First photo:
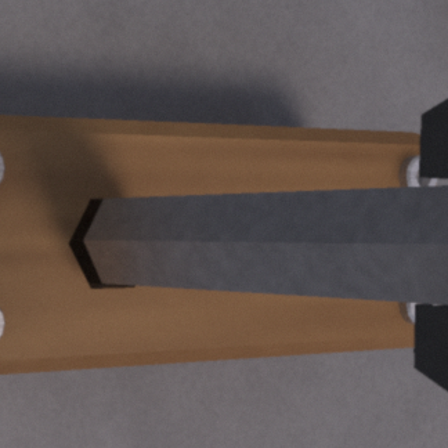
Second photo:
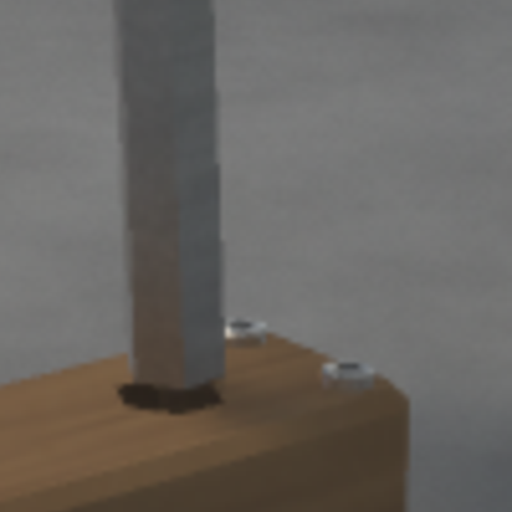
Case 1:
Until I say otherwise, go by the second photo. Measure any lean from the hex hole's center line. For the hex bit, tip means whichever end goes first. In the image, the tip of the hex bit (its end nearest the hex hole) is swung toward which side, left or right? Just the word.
right

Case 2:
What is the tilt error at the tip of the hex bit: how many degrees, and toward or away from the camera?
4° away from the camera

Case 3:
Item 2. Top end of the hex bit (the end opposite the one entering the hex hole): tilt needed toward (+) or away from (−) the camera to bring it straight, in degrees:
-4°

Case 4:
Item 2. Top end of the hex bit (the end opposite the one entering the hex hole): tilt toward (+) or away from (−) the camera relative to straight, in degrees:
4°

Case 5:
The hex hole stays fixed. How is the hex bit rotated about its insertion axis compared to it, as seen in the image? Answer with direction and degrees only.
clockwise 2 degrees

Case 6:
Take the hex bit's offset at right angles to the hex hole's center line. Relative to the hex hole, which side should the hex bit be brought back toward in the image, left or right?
Left
